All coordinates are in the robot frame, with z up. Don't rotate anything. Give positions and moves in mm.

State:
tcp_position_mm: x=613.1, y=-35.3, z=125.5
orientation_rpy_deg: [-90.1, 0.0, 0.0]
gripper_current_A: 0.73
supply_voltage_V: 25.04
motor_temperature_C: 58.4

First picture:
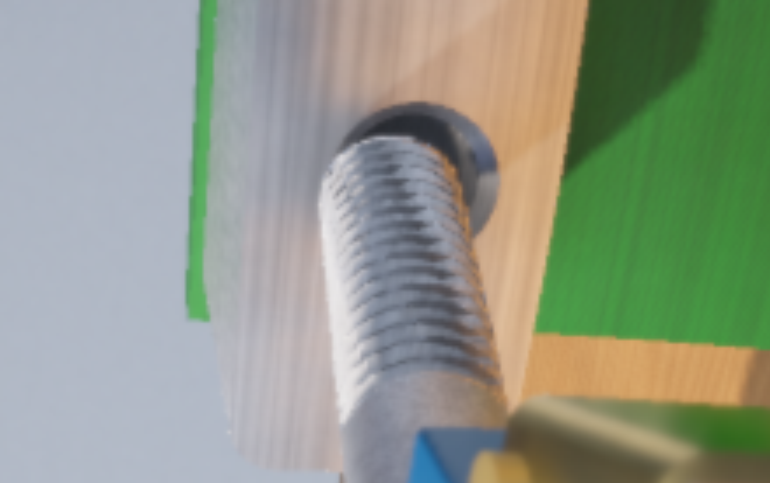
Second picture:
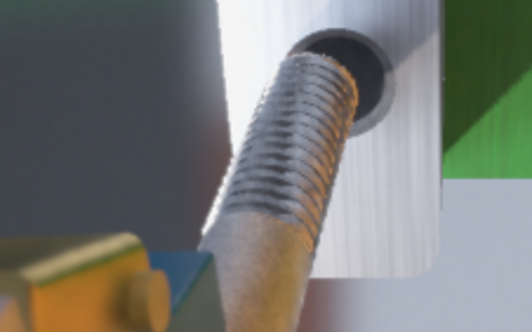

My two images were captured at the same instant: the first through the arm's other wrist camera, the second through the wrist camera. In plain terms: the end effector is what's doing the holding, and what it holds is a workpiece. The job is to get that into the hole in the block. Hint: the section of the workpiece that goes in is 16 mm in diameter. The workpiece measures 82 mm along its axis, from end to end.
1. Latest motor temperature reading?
58.4 C
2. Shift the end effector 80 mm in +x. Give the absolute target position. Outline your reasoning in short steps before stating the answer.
Now at x=613.1, y=-35.3, z=125.5
Move by x=80.0, y=0.0, z=0.0
x: 613.1 + 80.0 = 693.1
y: -35.3 + 0.0 = -35.3
z: 125.5 + 0.0 = 125.5
Final answer: x=693.1, y=-35.3, z=125.5
